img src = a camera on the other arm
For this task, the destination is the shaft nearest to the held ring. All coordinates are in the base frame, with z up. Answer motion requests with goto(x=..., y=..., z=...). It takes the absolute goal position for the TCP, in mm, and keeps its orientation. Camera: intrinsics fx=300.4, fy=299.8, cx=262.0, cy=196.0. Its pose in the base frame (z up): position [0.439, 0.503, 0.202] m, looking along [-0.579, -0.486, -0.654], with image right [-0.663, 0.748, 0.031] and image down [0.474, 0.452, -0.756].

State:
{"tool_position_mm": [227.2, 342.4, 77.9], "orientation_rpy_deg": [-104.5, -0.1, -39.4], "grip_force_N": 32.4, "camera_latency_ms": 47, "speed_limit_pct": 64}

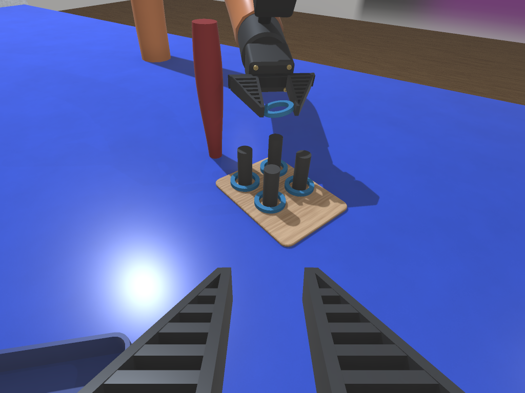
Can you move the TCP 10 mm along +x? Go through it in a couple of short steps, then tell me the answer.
Now at [227.2, 342.4, 77.9]
Move by [10.0, 0.0, 0.0]
x: 227.2 + 10.0 = 237.2
y: 342.4 + 0.0 = 342.4
z: 77.9 + 0.0 = 77.9
=> goto(x=237.2, y=342.4, z=77.9)
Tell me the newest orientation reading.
[-104.5, -0.1, -39.4]
